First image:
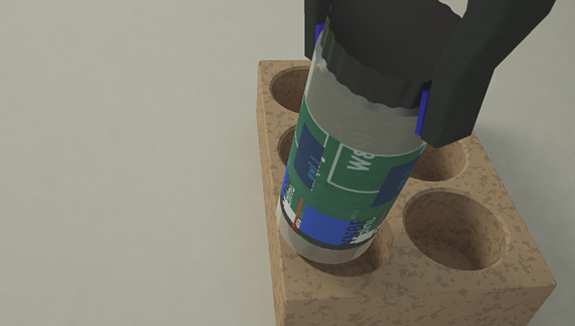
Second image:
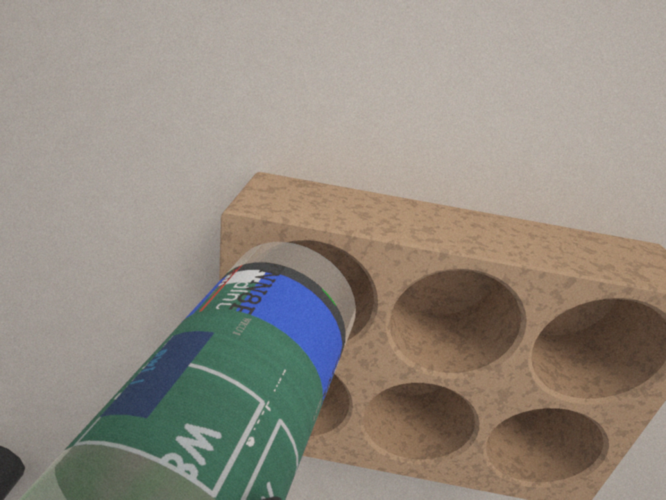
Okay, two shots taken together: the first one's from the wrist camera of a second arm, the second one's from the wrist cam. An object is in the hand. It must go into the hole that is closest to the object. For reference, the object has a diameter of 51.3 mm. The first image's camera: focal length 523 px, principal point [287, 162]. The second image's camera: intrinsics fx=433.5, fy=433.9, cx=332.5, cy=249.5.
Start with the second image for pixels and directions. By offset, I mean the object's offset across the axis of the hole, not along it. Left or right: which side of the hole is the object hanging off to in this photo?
left
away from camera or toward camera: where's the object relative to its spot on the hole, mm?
toward camera, 11.6 mm
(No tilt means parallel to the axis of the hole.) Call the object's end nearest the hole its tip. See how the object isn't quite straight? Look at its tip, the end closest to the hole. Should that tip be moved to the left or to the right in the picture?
Left
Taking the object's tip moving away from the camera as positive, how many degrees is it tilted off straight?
-5°
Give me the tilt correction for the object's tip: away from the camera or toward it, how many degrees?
Away from the camera, 5°
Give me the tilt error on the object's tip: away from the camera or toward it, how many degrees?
Toward the camera, 5°
